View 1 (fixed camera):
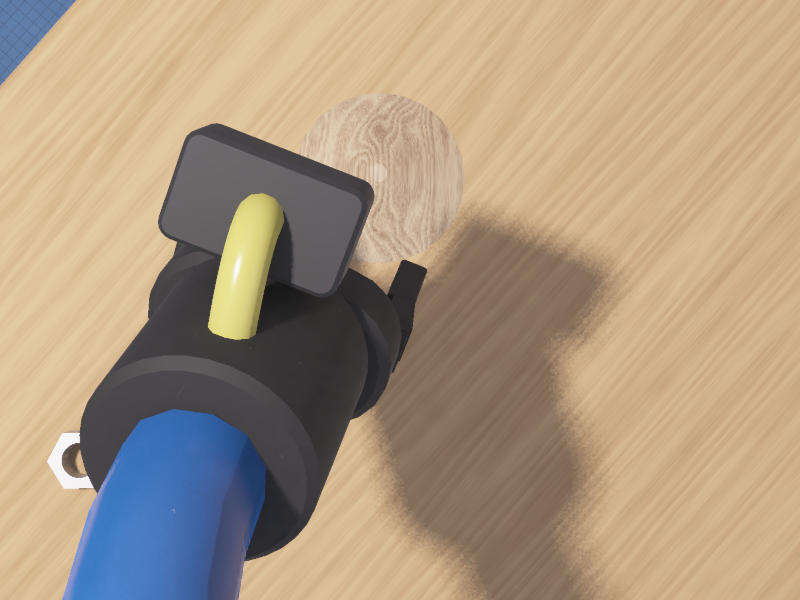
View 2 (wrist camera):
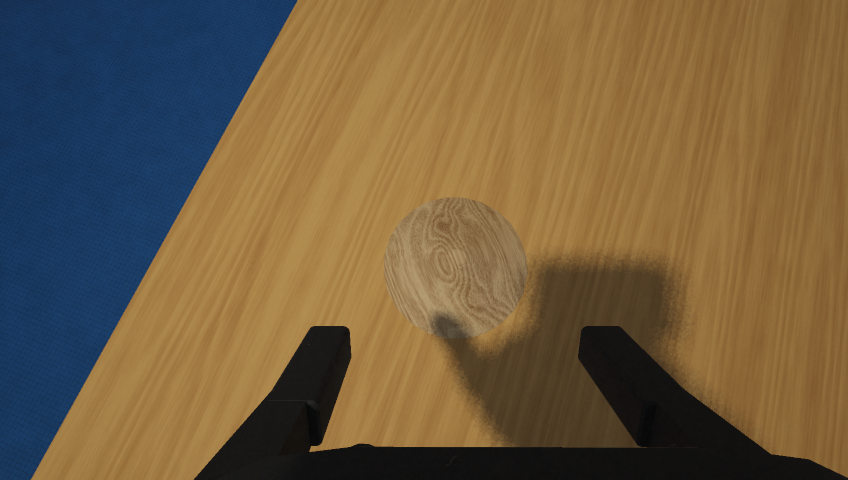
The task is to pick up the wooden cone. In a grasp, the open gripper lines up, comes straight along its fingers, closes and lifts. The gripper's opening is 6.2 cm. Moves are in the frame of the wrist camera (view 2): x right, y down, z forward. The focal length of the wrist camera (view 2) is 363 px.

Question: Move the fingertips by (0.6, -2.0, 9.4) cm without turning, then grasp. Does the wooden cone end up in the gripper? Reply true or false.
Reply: false

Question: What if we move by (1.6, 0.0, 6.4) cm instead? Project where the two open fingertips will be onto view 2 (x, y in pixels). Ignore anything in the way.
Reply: (416, 302) and (554, 302)

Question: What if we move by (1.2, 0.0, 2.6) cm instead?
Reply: (401, 321) and (581, 321)

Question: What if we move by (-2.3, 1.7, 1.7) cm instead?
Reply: (289, 381) and (484, 381)

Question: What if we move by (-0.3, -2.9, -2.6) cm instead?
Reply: (309, 233) and (618, 232)
